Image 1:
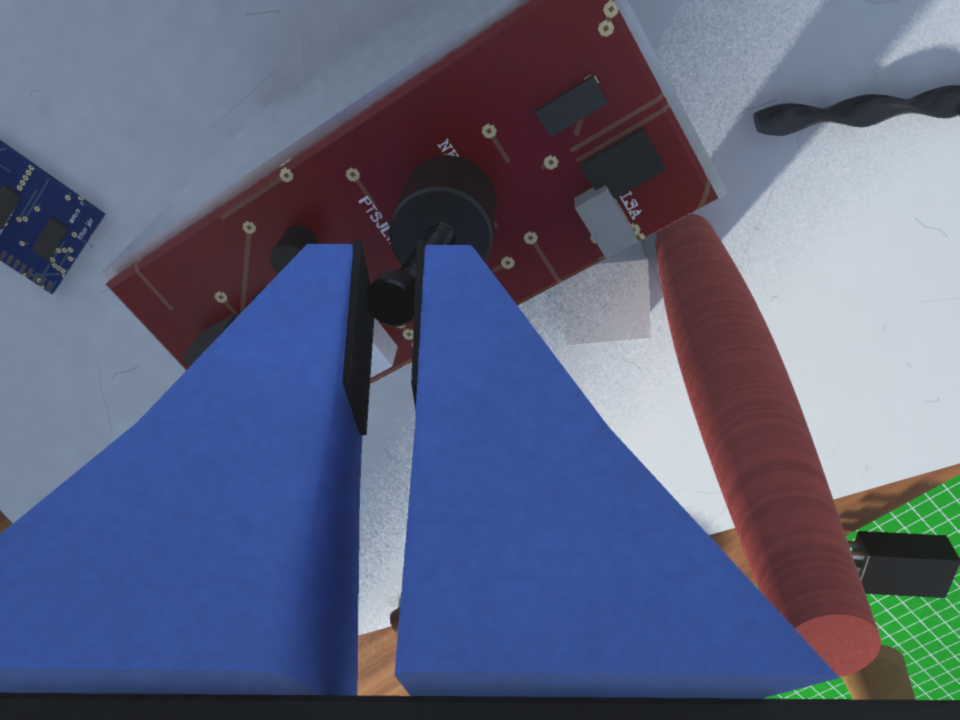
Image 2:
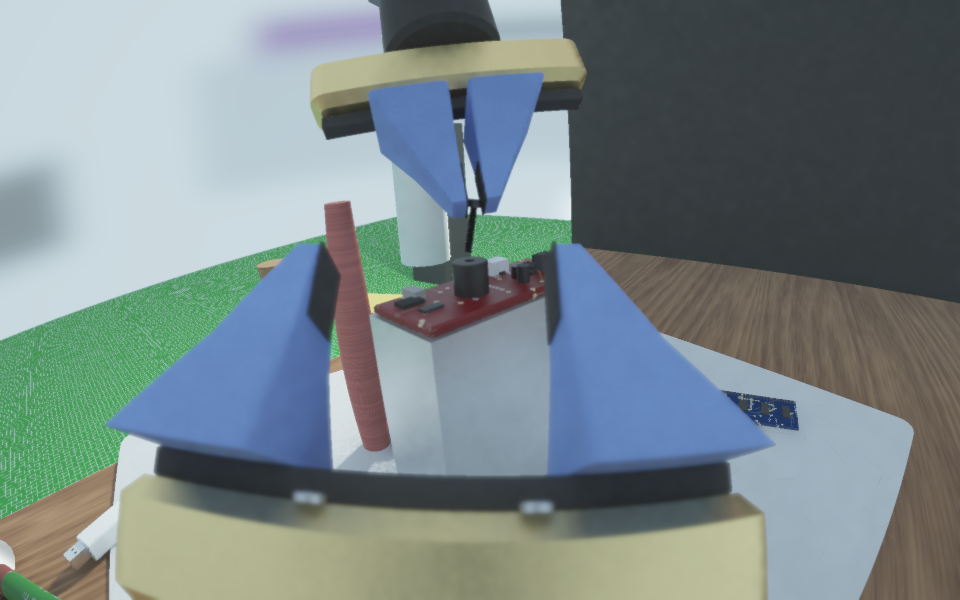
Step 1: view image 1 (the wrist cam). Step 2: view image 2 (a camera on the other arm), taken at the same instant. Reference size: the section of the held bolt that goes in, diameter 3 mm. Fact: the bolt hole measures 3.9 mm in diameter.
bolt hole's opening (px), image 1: (440, 237)
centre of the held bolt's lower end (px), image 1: (442, 232)
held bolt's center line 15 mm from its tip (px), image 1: (403, 286)
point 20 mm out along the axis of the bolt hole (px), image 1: (422, 311)
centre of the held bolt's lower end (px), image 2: (468, 251)
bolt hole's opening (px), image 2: (469, 260)
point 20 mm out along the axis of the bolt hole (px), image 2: (466, 207)
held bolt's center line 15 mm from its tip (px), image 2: (473, 211)
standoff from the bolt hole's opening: 4 mm
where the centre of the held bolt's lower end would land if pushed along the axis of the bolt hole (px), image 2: (468, 262)
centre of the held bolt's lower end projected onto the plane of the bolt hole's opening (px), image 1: (445, 220)
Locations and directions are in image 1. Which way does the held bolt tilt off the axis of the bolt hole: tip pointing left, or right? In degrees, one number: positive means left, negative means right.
-11
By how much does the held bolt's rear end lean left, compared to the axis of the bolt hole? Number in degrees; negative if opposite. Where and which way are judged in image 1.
11
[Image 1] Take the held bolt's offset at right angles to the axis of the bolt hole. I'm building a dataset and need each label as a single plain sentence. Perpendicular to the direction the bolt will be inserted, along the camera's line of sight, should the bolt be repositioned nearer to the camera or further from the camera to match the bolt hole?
It should be repositioned further from the camera.
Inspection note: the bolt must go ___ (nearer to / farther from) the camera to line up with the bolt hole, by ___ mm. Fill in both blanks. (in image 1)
Farther from, 2 mm
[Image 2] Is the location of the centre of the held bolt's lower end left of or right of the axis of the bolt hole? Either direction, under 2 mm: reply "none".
none
